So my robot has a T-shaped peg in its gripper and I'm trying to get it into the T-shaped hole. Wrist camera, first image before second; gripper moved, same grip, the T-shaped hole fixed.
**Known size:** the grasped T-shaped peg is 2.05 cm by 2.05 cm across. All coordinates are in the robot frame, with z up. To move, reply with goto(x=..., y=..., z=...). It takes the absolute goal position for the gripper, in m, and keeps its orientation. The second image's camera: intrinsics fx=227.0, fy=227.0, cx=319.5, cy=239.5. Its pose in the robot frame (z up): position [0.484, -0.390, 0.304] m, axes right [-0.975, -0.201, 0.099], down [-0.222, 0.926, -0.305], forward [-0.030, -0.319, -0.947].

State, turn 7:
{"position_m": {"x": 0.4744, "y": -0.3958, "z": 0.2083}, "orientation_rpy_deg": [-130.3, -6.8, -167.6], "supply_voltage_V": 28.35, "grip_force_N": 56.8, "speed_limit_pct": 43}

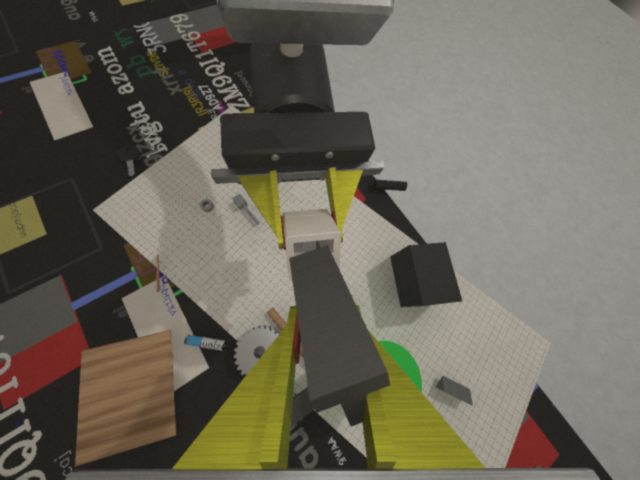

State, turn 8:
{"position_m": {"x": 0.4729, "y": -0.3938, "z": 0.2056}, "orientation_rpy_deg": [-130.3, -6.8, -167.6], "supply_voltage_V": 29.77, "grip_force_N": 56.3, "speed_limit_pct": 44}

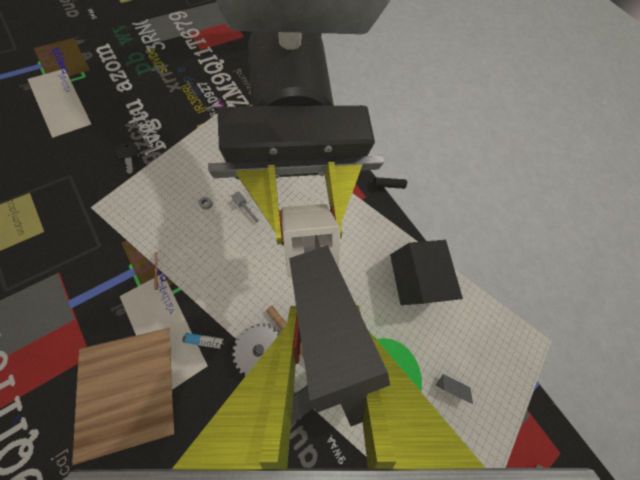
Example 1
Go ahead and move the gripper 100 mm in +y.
goto(x=0.4729, y=-0.2938, z=0.2056)
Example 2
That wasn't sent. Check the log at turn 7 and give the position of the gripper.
{"x": 0.4744, "y": -0.3958, "z": 0.2083}
